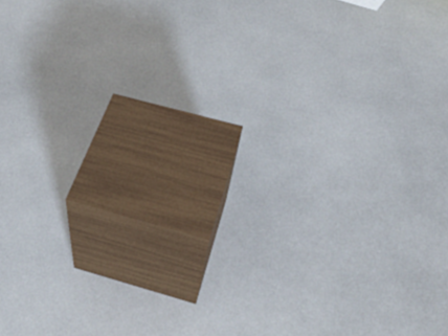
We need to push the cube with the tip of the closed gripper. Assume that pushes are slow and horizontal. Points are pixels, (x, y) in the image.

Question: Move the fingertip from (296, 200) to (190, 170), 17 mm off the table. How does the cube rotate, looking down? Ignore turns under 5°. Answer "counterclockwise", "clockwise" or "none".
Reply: counterclockwise
